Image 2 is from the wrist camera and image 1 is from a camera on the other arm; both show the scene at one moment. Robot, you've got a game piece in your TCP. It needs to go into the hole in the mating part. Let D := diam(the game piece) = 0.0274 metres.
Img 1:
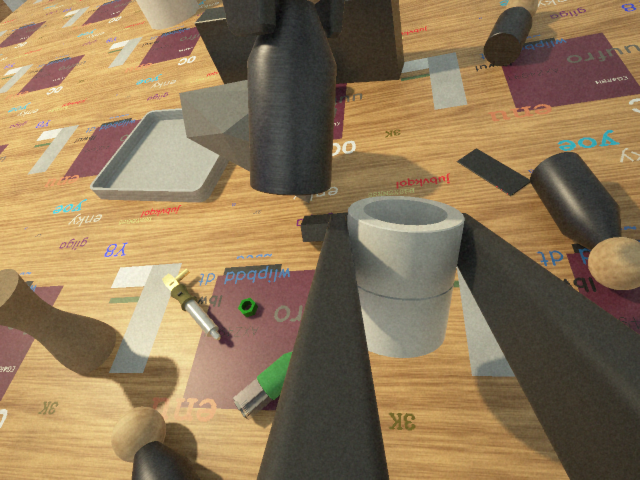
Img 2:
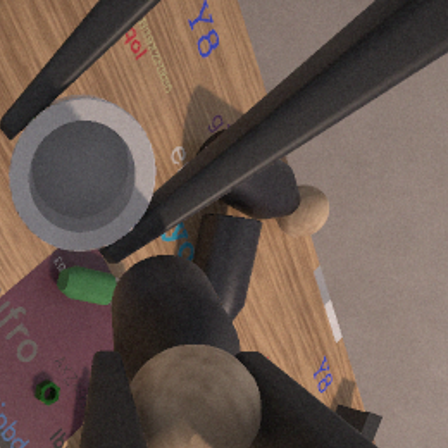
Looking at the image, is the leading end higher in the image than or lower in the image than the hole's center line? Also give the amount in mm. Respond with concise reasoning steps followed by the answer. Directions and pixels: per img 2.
Leading end at (161, 304), hole at (81, 178)
Gap along the axis ≈ 7.1 mm
Pushed straight in, it lands at (158, 296)
Its miss has a component of 117.4 px toward the bottom of the picture
Scale that way ≈ 3.7 px/mm
Offset = 117.4 / 3.7 = 31.7 mm
=> Lower, 31.7 mm
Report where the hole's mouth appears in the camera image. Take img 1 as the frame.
(404, 211)
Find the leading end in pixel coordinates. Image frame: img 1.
(290, 186)
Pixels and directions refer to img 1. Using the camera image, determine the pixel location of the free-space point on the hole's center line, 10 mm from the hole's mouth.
(407, 182)
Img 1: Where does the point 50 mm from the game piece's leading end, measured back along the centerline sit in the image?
(292, 20)
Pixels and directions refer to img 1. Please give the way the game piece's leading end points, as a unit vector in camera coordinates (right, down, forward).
[-0.04, 0.94, 0.34]
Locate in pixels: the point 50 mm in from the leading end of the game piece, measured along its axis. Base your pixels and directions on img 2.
(182, 377)
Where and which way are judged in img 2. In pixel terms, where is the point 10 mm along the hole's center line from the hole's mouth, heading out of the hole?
(82, 183)
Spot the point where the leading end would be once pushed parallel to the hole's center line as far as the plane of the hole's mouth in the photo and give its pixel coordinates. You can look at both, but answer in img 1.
(291, 206)
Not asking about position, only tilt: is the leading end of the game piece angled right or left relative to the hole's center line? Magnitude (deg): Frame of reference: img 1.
Left, 1 degree
